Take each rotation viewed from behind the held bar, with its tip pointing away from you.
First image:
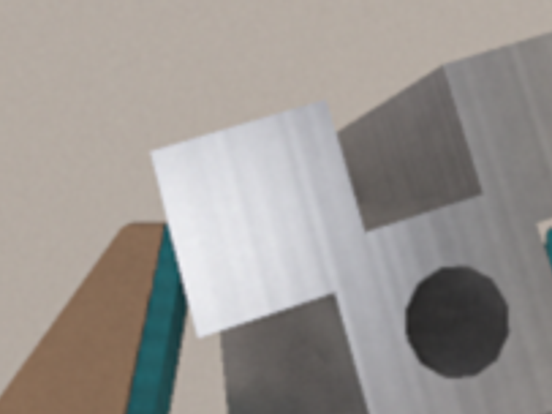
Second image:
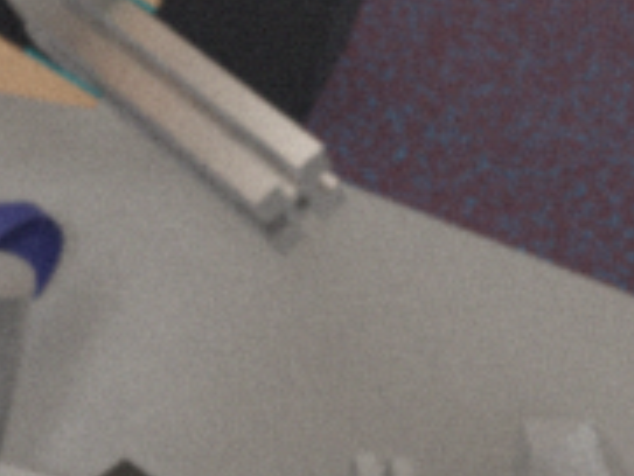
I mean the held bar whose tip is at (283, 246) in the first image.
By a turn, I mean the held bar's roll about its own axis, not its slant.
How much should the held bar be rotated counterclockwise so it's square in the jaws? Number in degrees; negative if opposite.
-18
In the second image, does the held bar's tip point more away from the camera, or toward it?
Toward
